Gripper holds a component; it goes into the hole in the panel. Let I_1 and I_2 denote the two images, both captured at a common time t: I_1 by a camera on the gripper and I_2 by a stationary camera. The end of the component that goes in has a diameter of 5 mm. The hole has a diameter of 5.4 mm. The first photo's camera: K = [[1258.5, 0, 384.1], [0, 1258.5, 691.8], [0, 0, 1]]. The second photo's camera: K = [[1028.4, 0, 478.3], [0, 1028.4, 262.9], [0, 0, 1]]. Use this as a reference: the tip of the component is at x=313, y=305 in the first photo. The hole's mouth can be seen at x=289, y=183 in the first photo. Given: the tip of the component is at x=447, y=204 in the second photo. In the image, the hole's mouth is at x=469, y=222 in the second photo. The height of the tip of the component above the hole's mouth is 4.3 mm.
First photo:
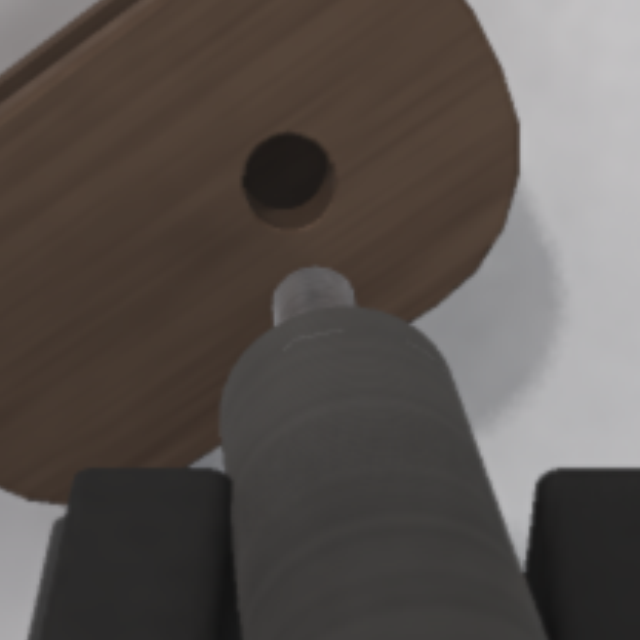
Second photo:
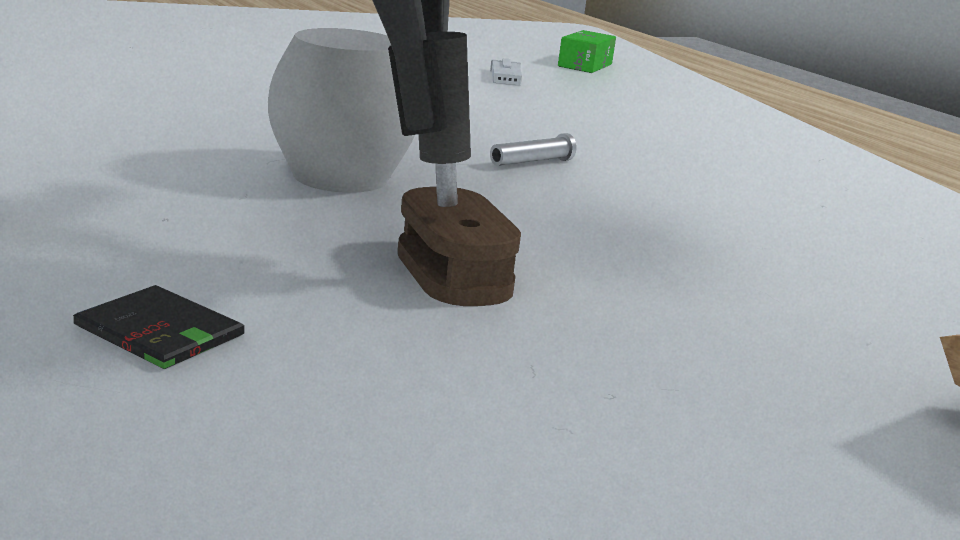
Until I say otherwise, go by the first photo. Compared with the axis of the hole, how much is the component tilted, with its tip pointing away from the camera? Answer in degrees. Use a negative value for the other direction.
-8
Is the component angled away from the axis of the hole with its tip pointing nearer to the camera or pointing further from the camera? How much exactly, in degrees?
8 deg nearer
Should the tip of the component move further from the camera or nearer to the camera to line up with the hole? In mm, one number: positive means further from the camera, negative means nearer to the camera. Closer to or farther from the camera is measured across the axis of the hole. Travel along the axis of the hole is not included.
-5.8
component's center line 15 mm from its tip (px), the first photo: x=346, y=448
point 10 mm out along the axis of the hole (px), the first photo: x=307, y=235
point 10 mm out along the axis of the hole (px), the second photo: x=473, y=184
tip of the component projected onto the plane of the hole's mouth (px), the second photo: x=445, y=220
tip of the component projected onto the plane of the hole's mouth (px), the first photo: x=306, y=281
